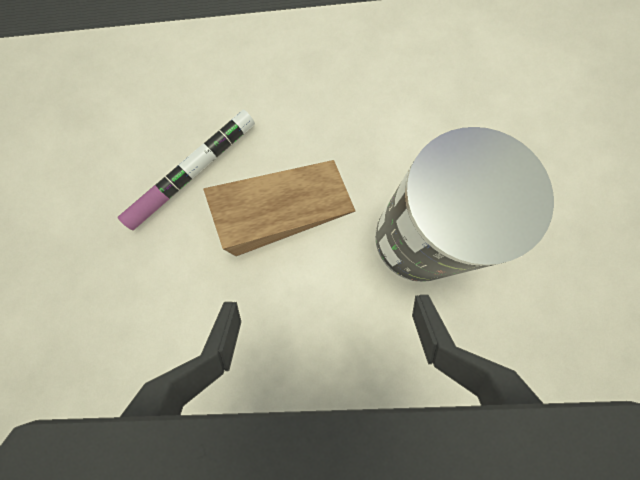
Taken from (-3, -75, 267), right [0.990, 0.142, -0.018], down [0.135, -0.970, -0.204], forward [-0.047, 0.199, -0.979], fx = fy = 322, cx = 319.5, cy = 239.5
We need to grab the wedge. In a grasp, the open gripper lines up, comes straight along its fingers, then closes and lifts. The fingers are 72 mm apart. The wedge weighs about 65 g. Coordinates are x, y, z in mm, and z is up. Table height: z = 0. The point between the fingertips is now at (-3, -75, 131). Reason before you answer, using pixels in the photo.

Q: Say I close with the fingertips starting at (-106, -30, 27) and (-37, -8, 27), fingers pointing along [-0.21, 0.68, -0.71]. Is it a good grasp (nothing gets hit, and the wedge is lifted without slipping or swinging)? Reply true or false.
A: Open fingertips: (201, 228) and (294, 214)
Their height above the table: 27 mm
Way in: clear.
The fingers overlap it by 18 mm from their tips.
They meet a corner or a slope.
That's too steep for friction to hold.
Answer: false
